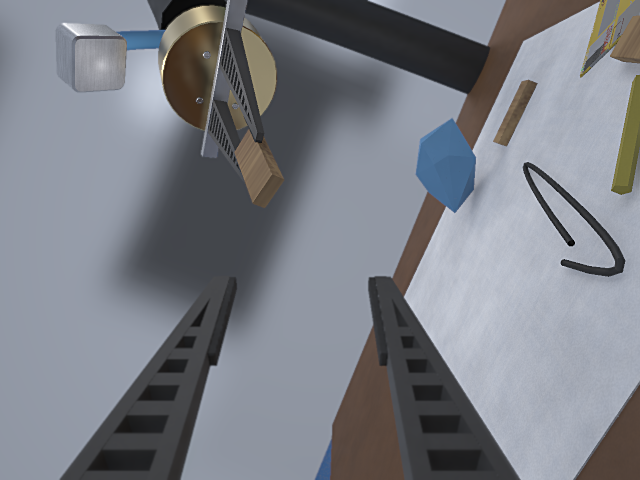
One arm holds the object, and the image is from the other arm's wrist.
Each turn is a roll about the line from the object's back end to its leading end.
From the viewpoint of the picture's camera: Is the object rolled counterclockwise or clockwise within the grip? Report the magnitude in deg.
19° clockwise

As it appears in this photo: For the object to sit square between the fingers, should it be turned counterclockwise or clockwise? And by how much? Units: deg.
19° counterclockwise

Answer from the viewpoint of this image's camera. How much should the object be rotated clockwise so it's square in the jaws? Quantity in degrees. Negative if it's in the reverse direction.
-19

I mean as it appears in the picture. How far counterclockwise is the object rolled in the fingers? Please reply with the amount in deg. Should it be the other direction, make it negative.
-19
